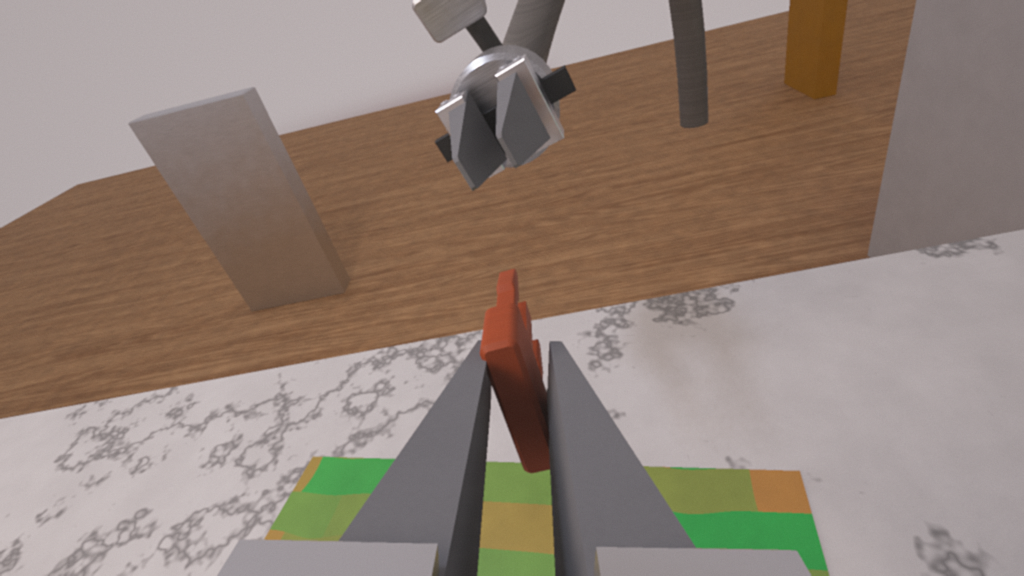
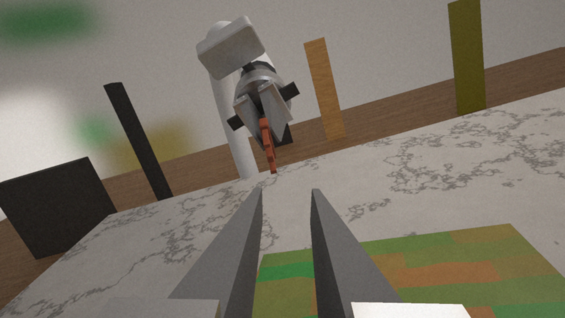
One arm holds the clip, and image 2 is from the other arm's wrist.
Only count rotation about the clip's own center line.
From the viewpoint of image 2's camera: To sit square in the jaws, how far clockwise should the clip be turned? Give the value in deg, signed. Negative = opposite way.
-17
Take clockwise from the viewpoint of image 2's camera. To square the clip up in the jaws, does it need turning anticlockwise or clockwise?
Anticlockwise
